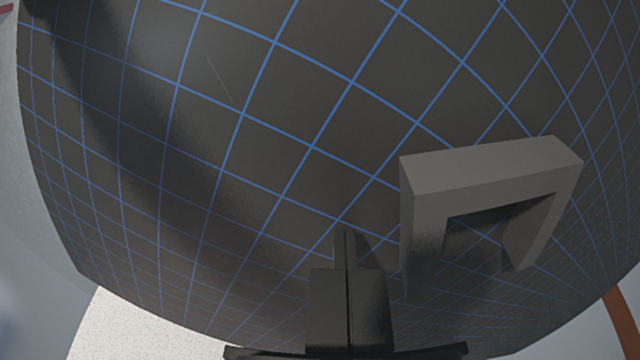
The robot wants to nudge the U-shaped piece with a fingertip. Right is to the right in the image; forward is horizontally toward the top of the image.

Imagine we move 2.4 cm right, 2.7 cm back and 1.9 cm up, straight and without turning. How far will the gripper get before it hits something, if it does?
All the way
